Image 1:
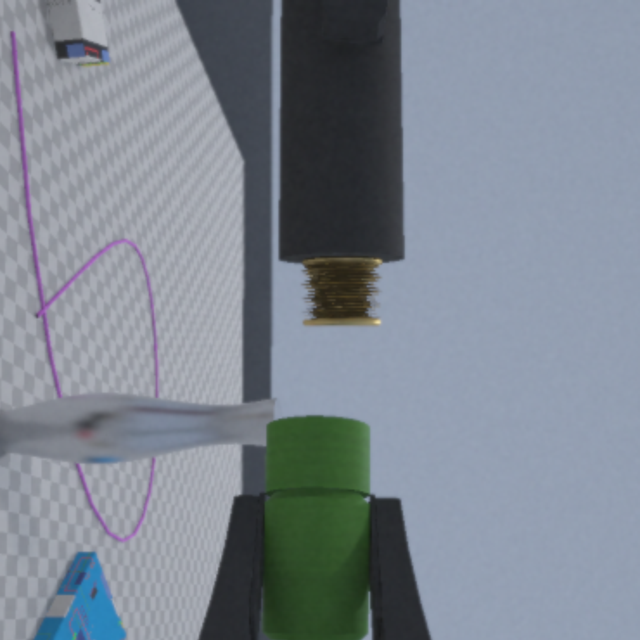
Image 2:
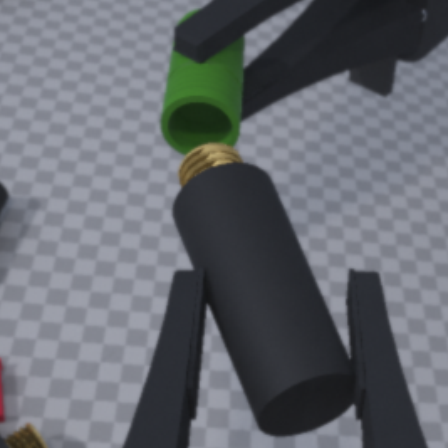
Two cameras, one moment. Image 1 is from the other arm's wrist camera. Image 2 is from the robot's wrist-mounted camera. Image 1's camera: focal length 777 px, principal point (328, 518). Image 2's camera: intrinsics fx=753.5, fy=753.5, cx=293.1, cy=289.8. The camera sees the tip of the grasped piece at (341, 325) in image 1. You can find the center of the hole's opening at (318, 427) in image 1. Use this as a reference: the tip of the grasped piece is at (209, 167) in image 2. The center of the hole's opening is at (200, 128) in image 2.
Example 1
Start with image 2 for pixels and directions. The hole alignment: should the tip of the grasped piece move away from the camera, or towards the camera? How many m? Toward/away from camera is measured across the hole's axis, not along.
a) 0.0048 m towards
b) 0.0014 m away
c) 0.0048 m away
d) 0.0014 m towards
c
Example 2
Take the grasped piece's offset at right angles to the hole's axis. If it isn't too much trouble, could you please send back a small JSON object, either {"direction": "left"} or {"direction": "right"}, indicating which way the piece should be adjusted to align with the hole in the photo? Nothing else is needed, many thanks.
{"direction": "left"}
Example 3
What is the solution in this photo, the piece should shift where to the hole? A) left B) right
A
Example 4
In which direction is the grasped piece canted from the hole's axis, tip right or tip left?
left
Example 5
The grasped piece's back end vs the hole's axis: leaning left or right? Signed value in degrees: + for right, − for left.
19
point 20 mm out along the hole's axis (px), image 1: (319, 330)
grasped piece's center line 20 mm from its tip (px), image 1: (341, 217)
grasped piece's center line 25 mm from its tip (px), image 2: (241, 243)
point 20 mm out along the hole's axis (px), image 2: (194, 182)
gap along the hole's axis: 0.0196 m
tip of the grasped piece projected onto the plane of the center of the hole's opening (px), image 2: (214, 115)
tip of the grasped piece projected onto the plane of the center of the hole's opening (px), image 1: (340, 423)
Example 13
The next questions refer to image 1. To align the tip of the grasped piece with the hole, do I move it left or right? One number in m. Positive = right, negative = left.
-0.0043
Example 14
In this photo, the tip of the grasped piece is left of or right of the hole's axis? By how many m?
0.0043 m right
